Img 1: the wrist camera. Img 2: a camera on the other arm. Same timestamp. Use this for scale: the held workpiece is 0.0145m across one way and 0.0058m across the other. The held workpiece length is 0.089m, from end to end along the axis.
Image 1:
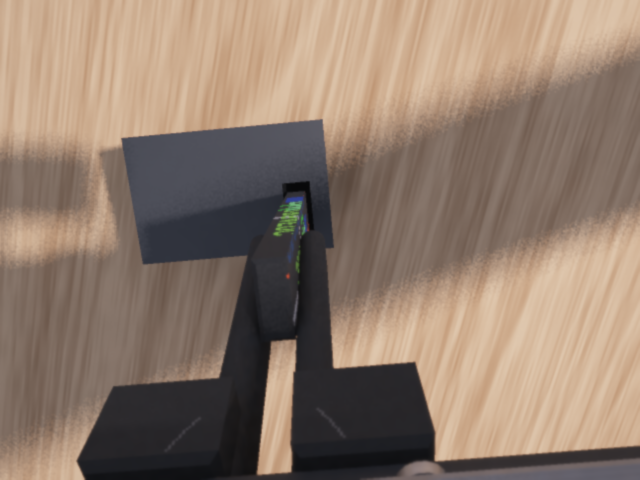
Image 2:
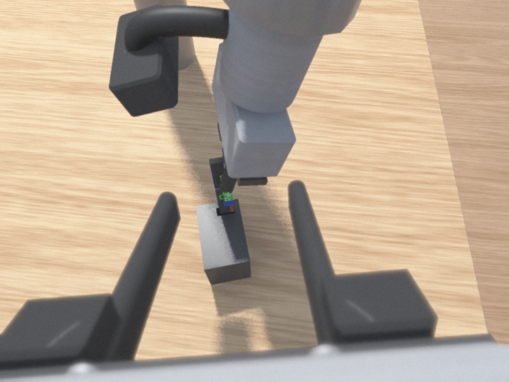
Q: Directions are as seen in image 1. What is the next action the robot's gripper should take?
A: Move the held workpiece 1.4 mm toward the top of the picture. Then guide it straight in.

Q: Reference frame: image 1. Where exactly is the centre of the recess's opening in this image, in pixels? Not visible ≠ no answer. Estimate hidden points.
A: (298, 208)

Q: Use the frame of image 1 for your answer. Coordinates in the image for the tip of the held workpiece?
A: (298, 212)

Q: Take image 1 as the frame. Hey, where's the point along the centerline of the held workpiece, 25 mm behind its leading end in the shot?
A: (294, 226)

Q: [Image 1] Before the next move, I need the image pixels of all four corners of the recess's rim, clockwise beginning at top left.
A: (281, 183), (309, 180), (314, 233), (287, 235)

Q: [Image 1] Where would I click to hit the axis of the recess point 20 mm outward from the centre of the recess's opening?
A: (295, 218)

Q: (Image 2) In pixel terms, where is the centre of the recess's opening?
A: (225, 210)

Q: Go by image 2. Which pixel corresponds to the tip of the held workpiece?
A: (226, 210)

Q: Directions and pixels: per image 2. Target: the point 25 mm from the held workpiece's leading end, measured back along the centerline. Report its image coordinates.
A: (224, 198)

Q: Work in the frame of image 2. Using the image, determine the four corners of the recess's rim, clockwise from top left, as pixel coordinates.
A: (215, 208), (233, 204), (235, 213), (217, 216)

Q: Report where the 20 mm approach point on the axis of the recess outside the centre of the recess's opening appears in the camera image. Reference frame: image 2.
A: (223, 201)

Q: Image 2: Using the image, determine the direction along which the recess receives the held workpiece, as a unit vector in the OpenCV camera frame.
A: [0.01, 0.49, 0.87]

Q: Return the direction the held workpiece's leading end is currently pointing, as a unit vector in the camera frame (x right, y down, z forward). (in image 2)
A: [0.00, 0.49, 0.87]

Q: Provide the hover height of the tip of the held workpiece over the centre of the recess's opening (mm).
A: 0.2

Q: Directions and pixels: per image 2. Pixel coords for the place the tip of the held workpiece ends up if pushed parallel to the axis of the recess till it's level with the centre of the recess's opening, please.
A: (226, 210)

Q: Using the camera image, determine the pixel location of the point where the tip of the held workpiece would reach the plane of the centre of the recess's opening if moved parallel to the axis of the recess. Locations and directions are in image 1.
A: (298, 212)
